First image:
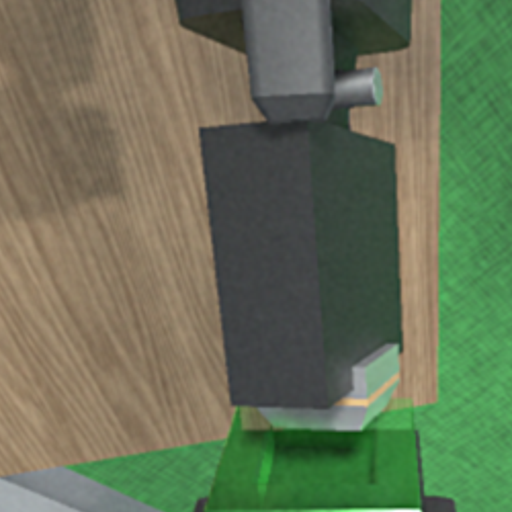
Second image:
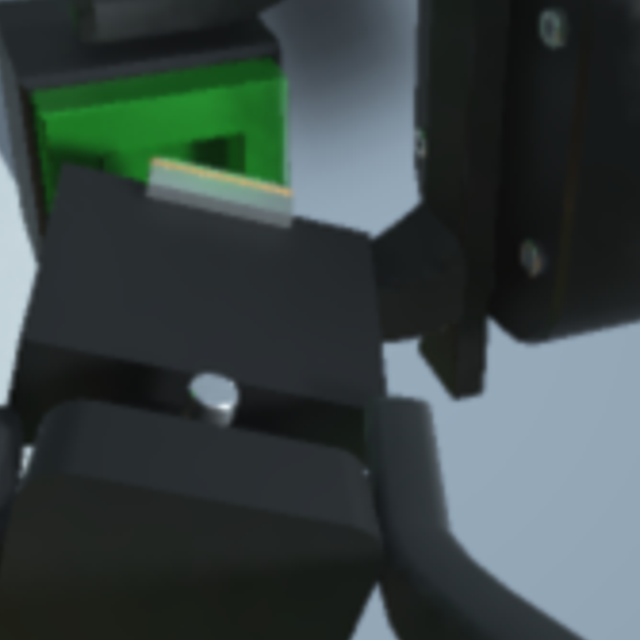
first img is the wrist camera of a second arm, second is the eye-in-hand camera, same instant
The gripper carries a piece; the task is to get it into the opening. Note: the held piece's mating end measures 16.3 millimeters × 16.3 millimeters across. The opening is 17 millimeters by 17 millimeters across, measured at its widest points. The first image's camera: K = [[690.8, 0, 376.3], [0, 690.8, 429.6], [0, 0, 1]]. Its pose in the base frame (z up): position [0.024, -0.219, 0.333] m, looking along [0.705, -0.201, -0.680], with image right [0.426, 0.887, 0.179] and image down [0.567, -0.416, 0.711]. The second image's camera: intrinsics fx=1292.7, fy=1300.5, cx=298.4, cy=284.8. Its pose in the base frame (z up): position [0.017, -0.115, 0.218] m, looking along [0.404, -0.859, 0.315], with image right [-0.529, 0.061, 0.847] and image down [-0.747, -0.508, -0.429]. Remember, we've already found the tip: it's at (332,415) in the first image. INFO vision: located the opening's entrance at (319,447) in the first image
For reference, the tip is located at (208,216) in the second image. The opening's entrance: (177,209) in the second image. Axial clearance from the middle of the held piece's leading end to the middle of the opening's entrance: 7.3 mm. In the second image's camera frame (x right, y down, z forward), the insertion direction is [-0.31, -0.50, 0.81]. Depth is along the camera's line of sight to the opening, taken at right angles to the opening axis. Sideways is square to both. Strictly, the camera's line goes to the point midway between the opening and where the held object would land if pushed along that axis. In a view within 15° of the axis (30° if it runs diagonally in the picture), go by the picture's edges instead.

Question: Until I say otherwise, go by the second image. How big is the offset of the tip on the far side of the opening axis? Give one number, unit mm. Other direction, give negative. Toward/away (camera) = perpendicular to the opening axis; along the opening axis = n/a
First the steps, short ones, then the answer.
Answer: The second image: tip at (208,216), opening at (177,209)
The first image: tip at (332,415), opening at (319,447)
Let g be the gap along the axis, d the offset away from the second image's camera, and s the offset to the right in the second image
s ≈ 2.9 mm
In the second image it looks 2.4 mm out along the axis: 0.51 g + 0.86 d - 0.02 s = 2.4
In the first image it looks 4.5 mm out along the axis: 0.81 g - 0.15 d - 0.56 s = 4.5
Solving: g = 7.3 mm, d = -1.5 mm
Answer: -1.5
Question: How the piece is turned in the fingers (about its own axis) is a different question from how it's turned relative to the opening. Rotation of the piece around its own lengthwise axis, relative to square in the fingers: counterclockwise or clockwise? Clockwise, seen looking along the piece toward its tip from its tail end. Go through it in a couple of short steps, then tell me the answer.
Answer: Across its tip, its midline runs from (155,204) to (259,227)
Square in the fingers, that would run from (154,217) to (261,214)
So it's rolled about 16° clockwise
Answer: Clockwise
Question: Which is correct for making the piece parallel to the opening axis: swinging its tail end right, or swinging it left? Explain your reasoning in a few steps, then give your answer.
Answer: Tip at (208,216)
50 mm back along its center line: (187,519)
If it were straight, that would be at (352,476)
The difference has a component of 165.2 px left
At about 11.36 px/mm, that's 165.2 / 11.36 = 14.5 mm
Its tail end leans asin(14.5 / 50) = 17° that way, so its tip points right
Answer: Right
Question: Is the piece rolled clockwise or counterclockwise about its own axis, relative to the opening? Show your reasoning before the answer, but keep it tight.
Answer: Across its tip, its midline runs from (155,204) to (259,227)
Matched to the opening, that would run from (154,217) to (261,214)
So it's rolled about 16° clockwise
Answer: Clockwise
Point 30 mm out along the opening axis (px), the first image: (308,261)
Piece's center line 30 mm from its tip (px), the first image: (317,201)
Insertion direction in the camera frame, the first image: [0.00, 0.83, 0.56]
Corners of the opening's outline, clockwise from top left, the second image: (103,158), (239,136), (245,255), (116,279)
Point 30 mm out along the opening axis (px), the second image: (243,338)
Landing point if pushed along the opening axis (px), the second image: (193,188)
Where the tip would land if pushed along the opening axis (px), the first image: (334,456)
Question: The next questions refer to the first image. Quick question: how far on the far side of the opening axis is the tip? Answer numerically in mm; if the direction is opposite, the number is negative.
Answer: -2.4
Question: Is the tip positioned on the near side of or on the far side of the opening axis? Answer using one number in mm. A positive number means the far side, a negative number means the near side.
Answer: -2.4
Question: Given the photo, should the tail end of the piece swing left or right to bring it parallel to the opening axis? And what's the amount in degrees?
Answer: Right, 1 degree
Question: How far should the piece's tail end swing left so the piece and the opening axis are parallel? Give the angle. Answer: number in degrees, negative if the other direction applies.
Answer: -1
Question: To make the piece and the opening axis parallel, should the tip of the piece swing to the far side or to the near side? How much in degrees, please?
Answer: Far side, 17 degrees
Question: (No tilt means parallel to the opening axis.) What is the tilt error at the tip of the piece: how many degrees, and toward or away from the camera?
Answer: 17° toward the camera
